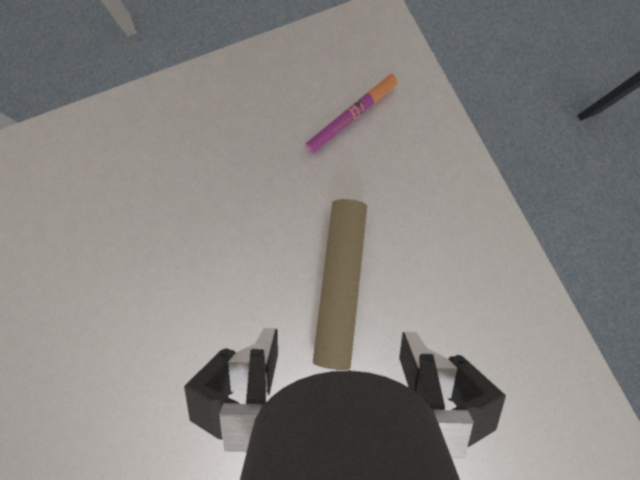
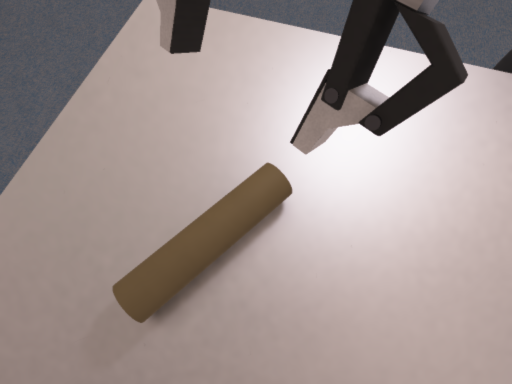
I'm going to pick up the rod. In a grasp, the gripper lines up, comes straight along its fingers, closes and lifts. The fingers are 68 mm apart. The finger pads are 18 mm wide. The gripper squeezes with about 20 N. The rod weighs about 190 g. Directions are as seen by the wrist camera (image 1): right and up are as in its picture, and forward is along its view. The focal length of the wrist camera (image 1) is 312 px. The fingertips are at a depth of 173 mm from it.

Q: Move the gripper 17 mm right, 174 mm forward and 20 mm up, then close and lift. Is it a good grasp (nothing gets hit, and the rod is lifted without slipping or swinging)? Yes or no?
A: Yes
